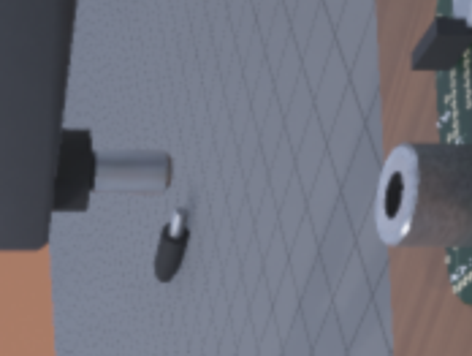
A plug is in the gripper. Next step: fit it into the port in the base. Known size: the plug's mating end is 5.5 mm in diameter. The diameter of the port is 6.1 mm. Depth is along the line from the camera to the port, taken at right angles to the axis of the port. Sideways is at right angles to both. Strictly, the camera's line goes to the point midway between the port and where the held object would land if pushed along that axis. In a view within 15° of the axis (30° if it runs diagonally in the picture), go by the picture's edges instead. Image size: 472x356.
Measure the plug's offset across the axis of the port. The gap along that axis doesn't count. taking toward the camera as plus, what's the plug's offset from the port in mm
-4.3 mm
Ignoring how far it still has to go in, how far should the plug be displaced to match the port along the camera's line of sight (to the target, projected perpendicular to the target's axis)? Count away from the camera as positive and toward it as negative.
-4.3 mm
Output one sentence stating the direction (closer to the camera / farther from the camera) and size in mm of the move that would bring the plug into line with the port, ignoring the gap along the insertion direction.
Move it 4.3 mm closer to the camera.
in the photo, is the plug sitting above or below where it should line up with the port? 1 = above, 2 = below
1
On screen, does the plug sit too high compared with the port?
Yes
